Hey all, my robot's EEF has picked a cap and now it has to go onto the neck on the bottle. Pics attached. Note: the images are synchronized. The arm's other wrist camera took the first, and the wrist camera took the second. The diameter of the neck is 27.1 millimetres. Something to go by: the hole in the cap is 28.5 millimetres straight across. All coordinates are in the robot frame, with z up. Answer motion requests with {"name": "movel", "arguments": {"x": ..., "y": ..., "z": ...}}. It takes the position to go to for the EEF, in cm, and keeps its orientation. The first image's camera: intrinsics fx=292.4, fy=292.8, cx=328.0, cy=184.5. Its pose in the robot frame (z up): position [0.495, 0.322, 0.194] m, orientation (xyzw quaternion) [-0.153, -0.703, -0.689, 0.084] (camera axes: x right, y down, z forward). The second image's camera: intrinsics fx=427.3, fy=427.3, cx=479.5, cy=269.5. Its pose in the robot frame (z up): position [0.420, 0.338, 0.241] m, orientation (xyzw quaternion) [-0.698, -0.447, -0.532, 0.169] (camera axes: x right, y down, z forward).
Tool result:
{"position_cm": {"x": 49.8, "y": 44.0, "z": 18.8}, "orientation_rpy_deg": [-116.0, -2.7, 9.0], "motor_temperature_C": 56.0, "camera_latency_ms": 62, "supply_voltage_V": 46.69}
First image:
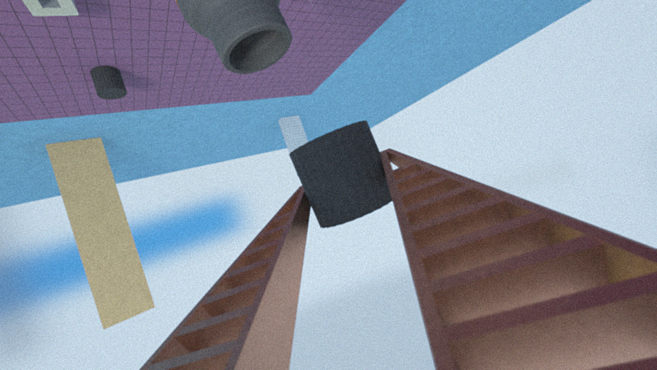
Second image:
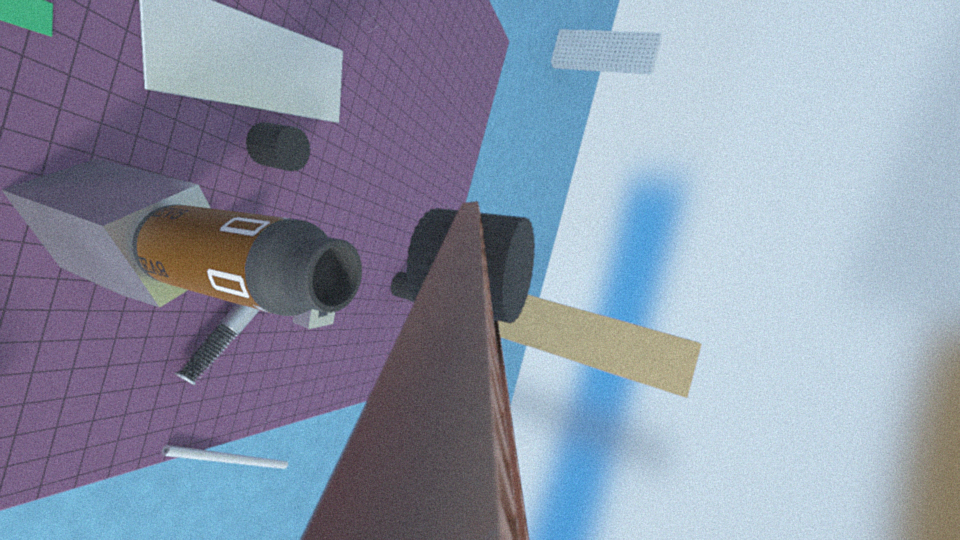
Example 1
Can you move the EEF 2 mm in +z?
{"name": "movel", "arguments": {"x": 49.8, "y": 44.0, "z": 19.0}}
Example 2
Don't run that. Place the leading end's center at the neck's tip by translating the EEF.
{"name": "movel", "arguments": {"x": 51.1, "y": 43.1, "z": 15.2}}
